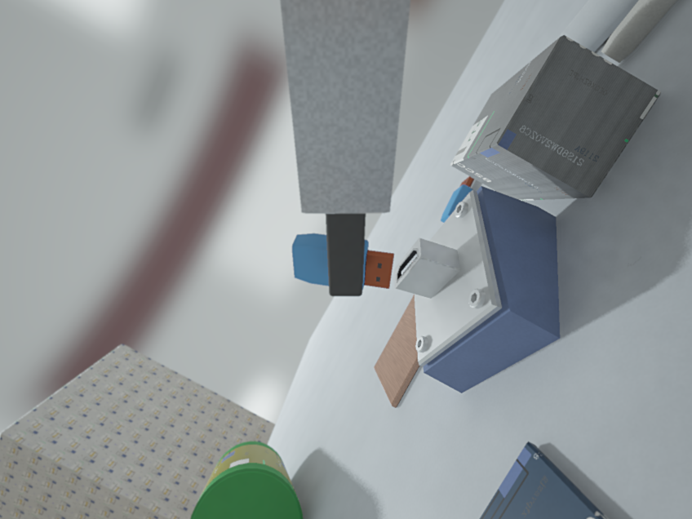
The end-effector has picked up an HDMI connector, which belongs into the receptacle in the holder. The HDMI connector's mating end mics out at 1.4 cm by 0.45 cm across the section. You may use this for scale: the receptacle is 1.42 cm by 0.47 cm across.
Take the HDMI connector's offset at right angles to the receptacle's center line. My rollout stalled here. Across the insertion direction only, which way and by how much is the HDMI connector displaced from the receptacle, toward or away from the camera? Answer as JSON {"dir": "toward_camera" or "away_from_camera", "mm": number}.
{"dir": "toward_camera", "mm": 2.7}

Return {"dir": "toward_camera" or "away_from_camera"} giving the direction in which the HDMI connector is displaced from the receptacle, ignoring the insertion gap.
{"dir": "toward_camera"}

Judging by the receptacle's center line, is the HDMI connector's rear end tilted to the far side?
yes

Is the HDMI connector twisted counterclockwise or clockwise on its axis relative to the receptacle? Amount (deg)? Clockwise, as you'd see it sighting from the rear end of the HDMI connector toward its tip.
counterclockwise, 8°

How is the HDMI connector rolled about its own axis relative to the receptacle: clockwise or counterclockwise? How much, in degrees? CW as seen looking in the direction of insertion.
counterclockwise, 8°

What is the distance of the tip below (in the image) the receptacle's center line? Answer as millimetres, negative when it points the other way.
3.4

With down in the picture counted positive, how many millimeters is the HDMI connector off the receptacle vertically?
3.4 mm

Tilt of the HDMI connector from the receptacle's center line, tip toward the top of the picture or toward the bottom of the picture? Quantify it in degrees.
up, 9°

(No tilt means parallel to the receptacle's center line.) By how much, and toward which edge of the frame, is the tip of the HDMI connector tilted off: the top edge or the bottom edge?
9° toward the top edge

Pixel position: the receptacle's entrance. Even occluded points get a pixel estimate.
(406, 263)

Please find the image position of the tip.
(392, 269)

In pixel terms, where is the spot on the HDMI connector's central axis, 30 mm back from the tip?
(306, 258)

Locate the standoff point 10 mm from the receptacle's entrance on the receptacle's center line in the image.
(380, 256)

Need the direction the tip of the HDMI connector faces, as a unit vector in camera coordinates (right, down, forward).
[0.98, 0.14, -0.15]

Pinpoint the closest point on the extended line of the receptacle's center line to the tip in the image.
(392, 259)

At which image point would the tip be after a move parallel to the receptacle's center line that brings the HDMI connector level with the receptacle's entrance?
(406, 274)
